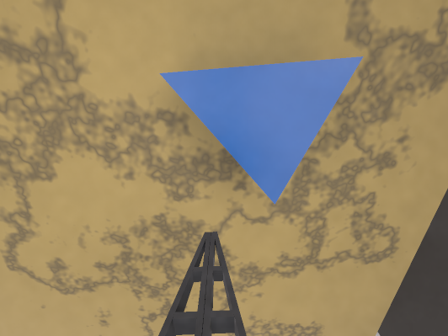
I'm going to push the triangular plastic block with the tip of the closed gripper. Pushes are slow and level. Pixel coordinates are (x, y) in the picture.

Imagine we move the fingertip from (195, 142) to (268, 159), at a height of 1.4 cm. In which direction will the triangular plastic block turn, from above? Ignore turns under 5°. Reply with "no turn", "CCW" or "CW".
CCW
